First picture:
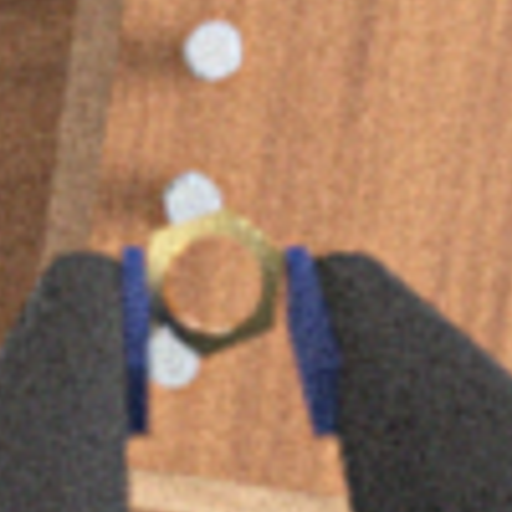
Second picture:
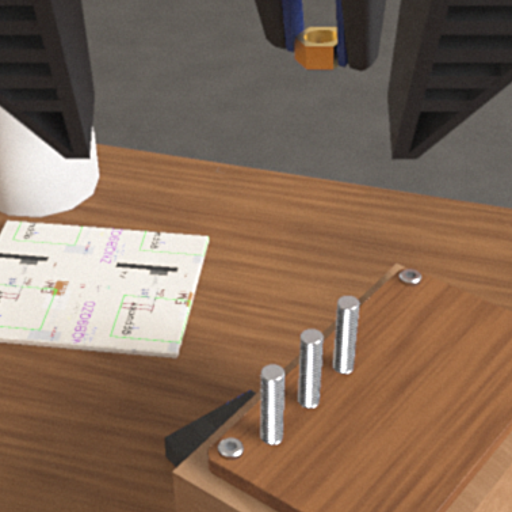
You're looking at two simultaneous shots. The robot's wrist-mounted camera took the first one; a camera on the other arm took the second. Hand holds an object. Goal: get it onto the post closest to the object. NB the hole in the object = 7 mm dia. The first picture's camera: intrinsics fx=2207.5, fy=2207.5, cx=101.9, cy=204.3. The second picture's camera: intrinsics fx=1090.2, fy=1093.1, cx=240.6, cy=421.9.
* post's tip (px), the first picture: (193, 205)
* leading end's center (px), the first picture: (216, 281)
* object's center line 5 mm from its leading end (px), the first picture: (212, 283)
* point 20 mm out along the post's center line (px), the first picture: (196, 213)
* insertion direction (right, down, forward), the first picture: [0.02, -0.04, 1.00]
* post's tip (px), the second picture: (311, 335)
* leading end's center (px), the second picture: (321, 60)
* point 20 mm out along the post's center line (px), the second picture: (314, 274)
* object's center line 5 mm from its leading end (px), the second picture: (321, 36)
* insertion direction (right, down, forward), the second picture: [0.01, 0.70, 0.72]
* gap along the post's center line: 77.3 mm
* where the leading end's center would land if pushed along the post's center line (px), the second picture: (308, 342)
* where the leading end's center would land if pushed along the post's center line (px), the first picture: (195, 228)
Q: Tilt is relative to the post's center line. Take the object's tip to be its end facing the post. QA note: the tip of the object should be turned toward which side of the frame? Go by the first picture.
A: Left
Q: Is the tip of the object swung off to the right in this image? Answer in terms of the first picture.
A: Yes.
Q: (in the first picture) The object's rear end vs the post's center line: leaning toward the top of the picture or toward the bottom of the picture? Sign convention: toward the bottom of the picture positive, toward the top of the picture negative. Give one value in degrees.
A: -3
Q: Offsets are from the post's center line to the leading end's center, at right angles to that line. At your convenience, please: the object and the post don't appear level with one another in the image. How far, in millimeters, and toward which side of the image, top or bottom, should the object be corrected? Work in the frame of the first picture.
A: Toward the top, 2.6 mm
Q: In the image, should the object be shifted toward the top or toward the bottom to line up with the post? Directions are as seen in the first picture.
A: Toward the top
